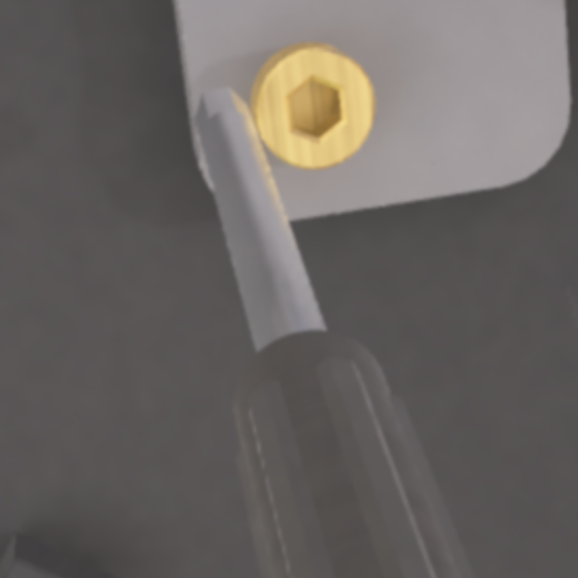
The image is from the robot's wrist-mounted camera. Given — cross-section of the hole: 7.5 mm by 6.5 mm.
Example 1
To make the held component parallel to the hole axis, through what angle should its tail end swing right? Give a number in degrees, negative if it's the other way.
-1

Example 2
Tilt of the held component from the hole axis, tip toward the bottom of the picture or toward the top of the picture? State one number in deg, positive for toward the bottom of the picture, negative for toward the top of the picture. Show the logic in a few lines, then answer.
Tip at (220, 111)
50 mm back along its center line: (268, 268)
If it were straight, that would be at (260, 173)
The difference has a component of 97.1 px toward the bottom of the picture
At about 10.02 px/mm, that's 97.1 / 10.02 = 9.7 mm
Its tail end leans asin(9.7 / 50) = 11° that way, so its tip points toward the top of the picture
Answer: -11

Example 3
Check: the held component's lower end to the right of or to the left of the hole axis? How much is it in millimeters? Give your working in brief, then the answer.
Tip at (220, 111), hole at (316, 109)
Gap along the axis ≈ 3.5 mm
Pushed straight in, it lands at (218, 107)
Its miss has a component of 98.7 px left
Scale that way ≈ 7.84 px/mm
Offset = 98.7 / 7.84 = 12.6 mm
Answer: 12.6 mm left
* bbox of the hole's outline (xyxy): [290, 81, 343, 138]
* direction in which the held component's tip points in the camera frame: [-0.05, -0.54, 0.84]
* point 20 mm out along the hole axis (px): (338, 130)
